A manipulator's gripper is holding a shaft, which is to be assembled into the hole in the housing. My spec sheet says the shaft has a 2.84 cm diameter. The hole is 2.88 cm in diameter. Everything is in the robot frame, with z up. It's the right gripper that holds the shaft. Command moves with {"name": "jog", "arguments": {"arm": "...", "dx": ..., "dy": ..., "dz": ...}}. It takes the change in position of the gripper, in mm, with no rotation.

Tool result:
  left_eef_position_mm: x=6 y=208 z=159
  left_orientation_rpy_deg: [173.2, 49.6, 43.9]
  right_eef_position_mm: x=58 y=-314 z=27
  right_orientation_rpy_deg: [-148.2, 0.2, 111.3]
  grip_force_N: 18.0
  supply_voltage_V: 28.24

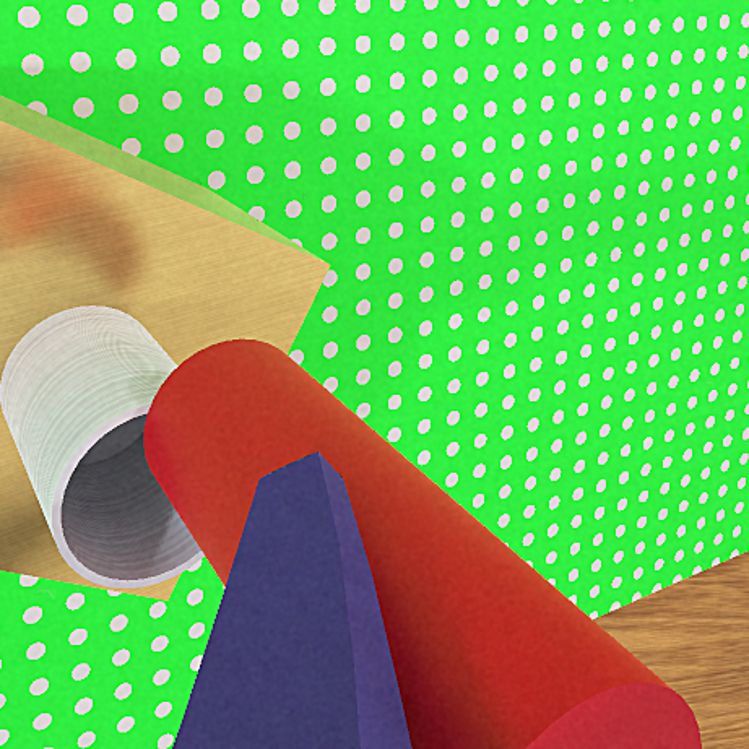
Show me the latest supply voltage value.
28.24 V
